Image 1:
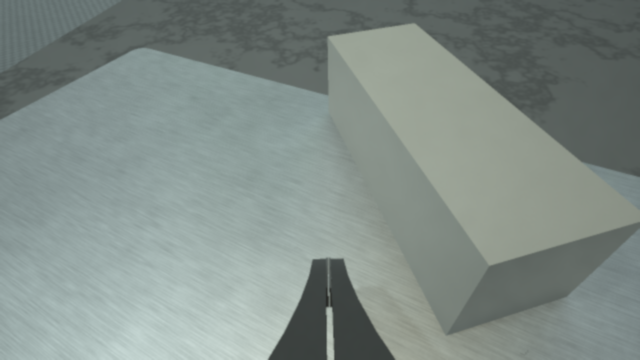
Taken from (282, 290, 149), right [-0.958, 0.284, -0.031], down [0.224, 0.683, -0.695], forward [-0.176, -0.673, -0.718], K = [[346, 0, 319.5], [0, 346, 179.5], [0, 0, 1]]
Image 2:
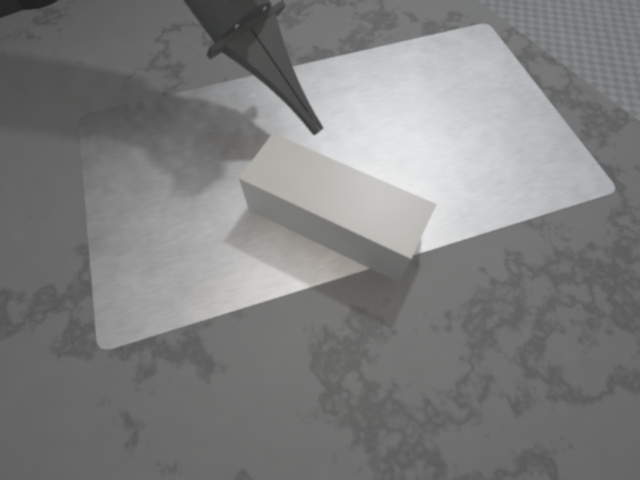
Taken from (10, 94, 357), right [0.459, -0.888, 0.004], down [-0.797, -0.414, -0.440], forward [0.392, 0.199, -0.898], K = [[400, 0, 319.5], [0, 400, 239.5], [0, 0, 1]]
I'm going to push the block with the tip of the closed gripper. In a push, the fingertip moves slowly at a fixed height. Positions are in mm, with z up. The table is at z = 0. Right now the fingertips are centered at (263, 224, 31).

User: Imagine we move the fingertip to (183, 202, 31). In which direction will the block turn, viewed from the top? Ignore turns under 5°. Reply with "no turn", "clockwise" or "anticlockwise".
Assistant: anticlockwise

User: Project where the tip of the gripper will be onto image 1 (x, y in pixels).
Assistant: (476, 179)

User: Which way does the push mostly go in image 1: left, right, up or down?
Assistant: right

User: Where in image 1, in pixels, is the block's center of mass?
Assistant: (426, 144)
